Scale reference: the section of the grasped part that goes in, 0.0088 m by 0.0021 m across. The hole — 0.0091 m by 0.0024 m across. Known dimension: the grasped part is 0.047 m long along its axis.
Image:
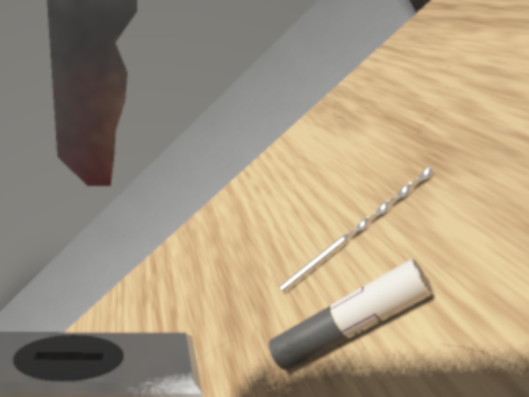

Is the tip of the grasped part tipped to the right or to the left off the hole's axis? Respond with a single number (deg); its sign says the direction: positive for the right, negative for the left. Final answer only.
0
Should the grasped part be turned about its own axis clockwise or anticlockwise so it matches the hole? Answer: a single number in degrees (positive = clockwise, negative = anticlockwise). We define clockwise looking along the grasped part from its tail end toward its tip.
1
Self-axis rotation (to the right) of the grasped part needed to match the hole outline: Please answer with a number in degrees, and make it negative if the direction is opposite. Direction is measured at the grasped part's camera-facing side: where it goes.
-1
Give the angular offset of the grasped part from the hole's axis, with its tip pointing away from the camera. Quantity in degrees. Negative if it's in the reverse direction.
2
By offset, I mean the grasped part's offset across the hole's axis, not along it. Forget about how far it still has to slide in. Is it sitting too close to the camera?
Yes
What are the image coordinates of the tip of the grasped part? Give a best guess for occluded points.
(99, 183)
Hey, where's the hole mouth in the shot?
(68, 356)
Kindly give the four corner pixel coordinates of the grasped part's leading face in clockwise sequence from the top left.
(88, 182), (111, 182), (111, 186), (87, 186)
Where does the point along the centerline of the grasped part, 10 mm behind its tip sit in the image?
(96, 82)
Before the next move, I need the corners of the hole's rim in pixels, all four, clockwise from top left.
(36, 352), (103, 352), (102, 360), (33, 360)
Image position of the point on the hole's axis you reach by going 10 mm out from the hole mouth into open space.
(64, 284)
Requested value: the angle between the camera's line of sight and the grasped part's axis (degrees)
79
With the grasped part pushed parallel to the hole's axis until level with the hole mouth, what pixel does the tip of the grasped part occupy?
(104, 365)
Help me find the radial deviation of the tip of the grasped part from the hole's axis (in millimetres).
5.6
